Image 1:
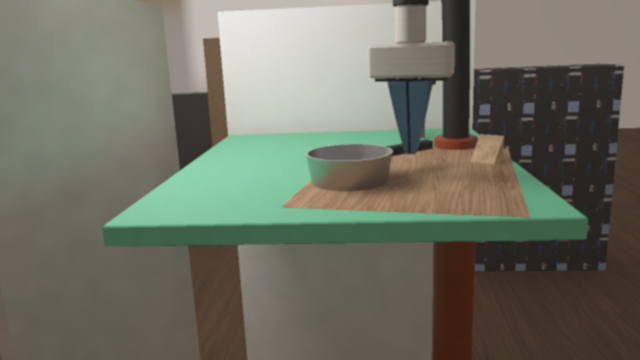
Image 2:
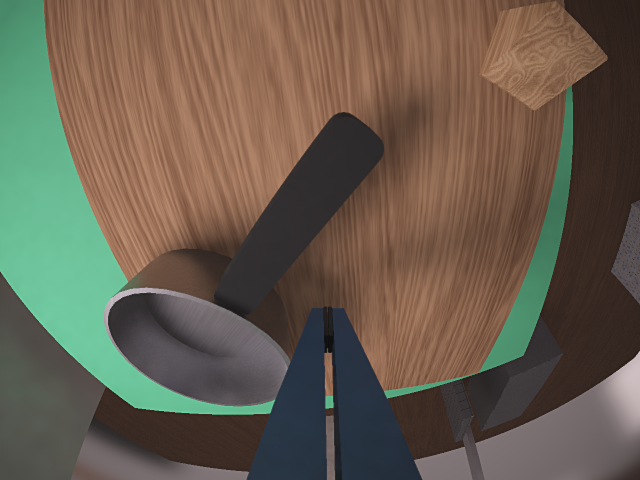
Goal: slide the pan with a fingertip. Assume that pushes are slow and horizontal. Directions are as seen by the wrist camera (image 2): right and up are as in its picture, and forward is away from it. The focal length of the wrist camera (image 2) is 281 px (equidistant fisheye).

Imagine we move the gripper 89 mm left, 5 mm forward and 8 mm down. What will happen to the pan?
It slides, and turns counterclockwise by about 25° (seen from above).

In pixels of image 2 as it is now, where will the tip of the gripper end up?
(181, 319)
